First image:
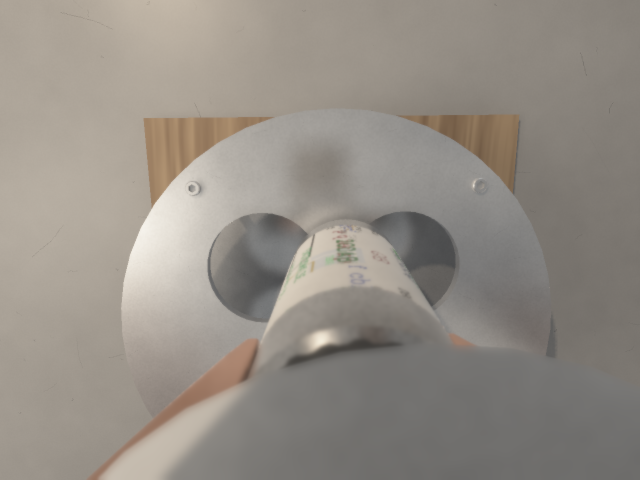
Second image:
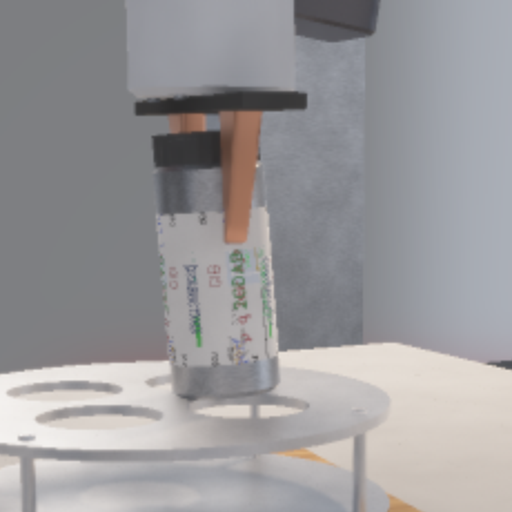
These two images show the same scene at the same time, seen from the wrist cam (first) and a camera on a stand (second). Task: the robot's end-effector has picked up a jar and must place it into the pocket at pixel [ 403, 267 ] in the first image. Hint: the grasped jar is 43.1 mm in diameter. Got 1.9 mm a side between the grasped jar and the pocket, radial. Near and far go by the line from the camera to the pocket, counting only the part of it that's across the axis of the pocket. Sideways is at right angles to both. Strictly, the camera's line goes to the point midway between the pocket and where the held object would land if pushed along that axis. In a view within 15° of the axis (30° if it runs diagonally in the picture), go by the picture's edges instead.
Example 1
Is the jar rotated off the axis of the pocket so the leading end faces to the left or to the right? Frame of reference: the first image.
right
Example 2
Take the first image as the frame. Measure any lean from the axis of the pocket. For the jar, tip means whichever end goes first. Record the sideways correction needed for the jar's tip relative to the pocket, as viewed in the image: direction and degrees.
Left, 3.9°
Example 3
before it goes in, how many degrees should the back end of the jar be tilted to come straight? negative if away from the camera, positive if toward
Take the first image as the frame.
+1.8°
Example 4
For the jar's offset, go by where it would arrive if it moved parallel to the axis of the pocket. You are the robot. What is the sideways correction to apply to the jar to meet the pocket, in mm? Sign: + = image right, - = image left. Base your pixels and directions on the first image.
+21.1 mm
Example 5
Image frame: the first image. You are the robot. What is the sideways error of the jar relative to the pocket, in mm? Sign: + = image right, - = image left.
-21.1 mm
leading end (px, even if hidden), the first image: (344, 270)
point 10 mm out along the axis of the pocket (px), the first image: (409, 274)
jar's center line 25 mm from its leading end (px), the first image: (347, 294)
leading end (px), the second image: (226, 390)
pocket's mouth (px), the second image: (248, 405)
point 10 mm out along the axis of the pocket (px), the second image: (248, 379)
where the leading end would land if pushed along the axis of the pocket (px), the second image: (226, 394)
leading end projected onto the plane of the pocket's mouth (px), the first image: (344, 268)
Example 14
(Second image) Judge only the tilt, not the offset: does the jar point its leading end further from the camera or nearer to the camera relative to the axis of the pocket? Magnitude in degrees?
1.2° nearer
